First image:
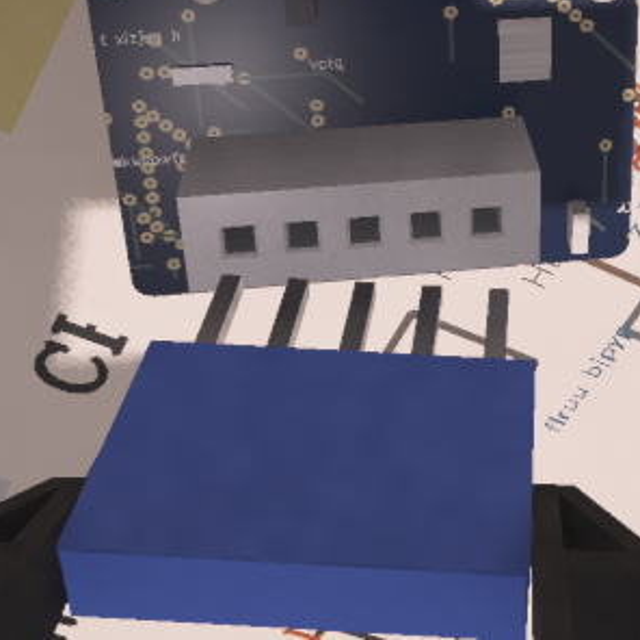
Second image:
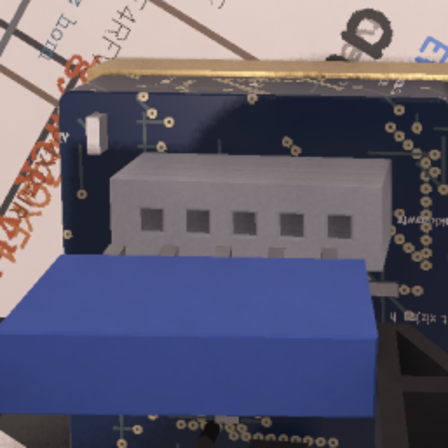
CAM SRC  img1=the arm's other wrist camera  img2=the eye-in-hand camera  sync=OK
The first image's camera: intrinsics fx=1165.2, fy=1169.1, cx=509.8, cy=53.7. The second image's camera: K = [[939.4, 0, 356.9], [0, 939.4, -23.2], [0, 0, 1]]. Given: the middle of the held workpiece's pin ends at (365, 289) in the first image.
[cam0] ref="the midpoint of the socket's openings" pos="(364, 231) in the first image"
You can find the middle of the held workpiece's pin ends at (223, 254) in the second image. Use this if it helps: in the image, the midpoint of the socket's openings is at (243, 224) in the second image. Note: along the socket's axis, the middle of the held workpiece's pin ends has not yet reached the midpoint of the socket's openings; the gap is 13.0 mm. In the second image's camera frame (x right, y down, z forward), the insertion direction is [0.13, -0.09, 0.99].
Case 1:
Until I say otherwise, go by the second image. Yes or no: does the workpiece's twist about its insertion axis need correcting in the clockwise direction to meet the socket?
No

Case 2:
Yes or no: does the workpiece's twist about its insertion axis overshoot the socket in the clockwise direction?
Yes
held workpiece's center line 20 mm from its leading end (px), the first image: (337, 412)
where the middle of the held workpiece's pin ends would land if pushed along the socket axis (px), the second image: (244, 224)

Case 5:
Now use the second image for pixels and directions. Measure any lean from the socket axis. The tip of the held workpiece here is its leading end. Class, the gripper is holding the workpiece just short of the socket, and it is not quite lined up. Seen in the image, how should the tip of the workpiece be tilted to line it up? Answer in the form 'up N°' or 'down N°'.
up 4°

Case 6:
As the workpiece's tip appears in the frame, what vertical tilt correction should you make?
Tip tilted up
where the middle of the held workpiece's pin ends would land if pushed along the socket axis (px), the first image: (363, 232)
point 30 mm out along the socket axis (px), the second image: (188, 302)
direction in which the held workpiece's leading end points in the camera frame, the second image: [-0.05, -0.02, 1.00]
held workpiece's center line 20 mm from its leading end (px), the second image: (209, 301)
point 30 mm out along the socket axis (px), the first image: (371, 380)

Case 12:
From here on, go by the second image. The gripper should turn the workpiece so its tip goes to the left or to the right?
So the tip goes to the right.

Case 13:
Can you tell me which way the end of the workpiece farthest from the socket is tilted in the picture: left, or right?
Right
